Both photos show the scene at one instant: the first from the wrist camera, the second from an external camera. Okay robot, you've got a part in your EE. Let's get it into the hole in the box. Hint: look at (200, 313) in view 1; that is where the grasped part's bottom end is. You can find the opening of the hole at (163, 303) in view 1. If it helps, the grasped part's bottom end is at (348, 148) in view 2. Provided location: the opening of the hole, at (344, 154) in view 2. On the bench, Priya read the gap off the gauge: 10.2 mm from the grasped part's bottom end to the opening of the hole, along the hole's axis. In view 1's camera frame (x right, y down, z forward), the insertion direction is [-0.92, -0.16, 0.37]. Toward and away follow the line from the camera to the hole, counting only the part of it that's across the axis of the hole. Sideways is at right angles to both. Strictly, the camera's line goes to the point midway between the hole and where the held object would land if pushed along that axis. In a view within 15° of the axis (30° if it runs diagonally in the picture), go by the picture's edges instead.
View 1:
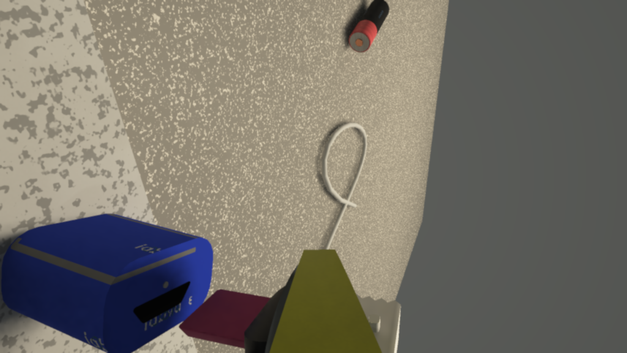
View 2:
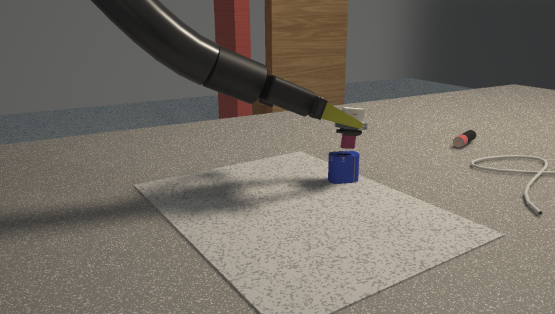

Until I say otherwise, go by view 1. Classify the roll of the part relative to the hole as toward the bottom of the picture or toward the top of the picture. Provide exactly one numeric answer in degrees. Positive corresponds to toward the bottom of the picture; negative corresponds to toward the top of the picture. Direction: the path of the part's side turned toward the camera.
6
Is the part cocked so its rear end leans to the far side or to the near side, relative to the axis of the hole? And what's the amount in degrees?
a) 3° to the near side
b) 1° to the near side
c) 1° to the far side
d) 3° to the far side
d
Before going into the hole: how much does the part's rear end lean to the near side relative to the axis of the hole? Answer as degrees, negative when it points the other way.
-3
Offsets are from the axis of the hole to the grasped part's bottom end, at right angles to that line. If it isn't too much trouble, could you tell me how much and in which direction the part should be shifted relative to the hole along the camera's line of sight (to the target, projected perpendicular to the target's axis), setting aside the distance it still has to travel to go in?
5.8 mm toward the camera
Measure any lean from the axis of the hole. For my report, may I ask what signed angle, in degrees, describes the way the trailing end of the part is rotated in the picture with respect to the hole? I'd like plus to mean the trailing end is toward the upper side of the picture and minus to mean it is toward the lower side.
+7°
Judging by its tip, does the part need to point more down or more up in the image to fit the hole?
up
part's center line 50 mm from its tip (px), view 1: (357, 344)
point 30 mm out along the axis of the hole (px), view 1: (245, 332)
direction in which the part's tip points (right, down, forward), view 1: [-0.96, -0.08, 0.27]
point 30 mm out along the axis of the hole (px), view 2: (344, 135)
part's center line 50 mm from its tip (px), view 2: (352, 115)
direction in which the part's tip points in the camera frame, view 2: [-0.09, 0.97, 0.21]
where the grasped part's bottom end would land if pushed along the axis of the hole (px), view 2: (347, 154)
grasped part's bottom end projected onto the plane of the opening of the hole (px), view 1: (175, 304)
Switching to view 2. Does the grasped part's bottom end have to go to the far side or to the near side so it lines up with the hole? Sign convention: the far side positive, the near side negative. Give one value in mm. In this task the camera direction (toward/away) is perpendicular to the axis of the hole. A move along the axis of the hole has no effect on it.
1.0
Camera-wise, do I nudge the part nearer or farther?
farther
